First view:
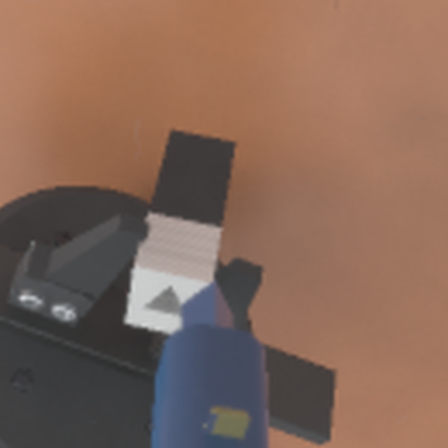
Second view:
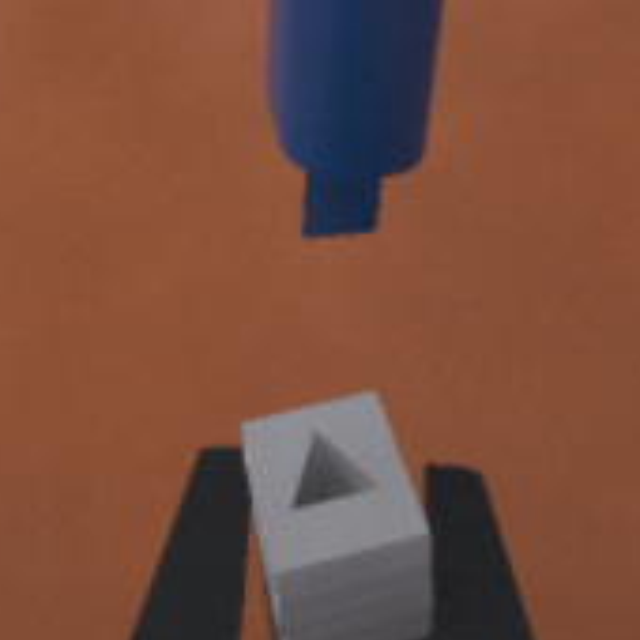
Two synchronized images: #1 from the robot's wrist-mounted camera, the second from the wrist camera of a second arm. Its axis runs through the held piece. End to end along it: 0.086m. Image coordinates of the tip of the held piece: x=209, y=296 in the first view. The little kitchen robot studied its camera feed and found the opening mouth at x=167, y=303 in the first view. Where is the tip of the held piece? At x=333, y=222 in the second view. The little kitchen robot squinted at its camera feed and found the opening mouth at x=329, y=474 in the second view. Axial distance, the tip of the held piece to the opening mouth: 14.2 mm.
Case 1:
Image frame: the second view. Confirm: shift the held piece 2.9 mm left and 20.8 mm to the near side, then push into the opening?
Not yet. Swing the held piece's rear end 7 deg left, pivoting on its tip. Twist it 3 deg counterclockwise, as seen from its rear end. Then make that move, and slide it straight in.
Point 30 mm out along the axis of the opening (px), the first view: x=139, y=430
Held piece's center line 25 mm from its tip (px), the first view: x=208, y=423
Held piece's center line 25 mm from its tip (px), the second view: x=348, y=35
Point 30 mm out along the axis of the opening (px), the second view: x=307, y=244
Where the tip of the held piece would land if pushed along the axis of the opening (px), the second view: x=341, y=315
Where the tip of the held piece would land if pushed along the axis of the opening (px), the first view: x=219, y=240
